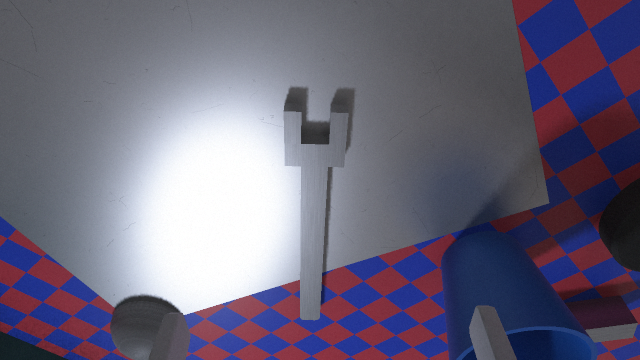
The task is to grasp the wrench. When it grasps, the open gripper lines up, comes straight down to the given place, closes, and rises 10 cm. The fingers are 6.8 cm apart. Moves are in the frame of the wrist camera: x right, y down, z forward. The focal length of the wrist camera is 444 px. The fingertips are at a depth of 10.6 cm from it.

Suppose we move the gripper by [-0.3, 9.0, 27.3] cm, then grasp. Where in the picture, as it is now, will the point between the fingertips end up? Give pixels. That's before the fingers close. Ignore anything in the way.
[319, 324]

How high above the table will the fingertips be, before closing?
0.9 cm

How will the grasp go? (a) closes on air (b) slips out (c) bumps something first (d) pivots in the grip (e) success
a

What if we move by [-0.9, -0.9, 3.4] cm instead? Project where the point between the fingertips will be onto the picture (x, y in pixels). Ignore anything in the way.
[297, 259]

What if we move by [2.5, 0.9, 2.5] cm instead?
[412, 323]

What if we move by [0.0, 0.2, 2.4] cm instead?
[327, 299]

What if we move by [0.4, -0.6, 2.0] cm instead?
[342, 276]

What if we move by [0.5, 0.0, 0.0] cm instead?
[349, 320]

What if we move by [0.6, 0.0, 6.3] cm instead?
[340, 268]
